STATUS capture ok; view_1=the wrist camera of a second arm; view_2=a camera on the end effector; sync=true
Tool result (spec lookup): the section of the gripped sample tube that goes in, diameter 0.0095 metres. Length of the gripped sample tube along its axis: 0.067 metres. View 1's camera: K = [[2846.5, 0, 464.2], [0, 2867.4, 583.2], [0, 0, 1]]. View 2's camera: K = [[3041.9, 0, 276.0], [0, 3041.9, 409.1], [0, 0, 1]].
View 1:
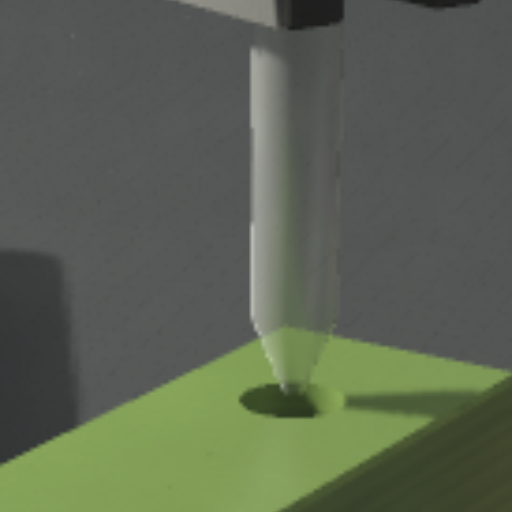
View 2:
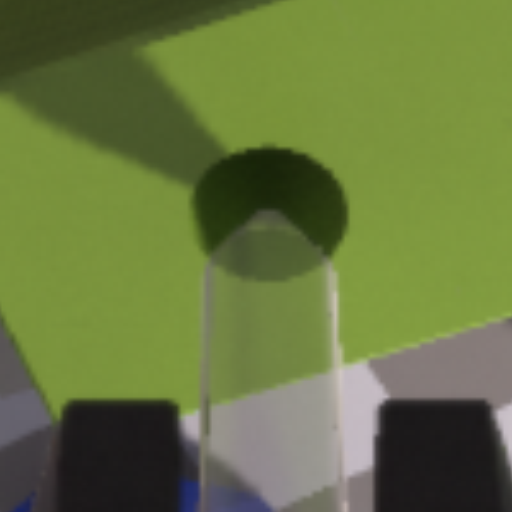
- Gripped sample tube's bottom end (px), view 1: (293, 390)
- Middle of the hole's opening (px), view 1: (292, 400)
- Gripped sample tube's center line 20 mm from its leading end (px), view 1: (295, 215)
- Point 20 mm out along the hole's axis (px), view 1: (293, 224)
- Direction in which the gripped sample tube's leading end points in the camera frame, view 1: [-0.04, 0.91, 0.41]
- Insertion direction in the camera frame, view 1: [-0.03, 0.92, 0.39]
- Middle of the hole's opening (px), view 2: (268, 215)
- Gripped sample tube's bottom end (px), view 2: (268, 222)
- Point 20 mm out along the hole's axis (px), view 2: (268, 373)
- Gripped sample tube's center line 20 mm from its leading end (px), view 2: (270, 376)
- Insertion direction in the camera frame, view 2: [0.00, -0.59, 0.80]
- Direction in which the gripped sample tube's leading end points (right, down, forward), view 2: [-0.01, -0.57, 0.82]
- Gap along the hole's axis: 1.2 mm
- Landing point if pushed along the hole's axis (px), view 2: (268, 213)
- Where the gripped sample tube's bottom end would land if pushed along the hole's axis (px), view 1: (293, 400)
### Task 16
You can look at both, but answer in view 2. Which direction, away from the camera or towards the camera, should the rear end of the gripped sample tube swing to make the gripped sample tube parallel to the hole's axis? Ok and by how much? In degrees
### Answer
1° away
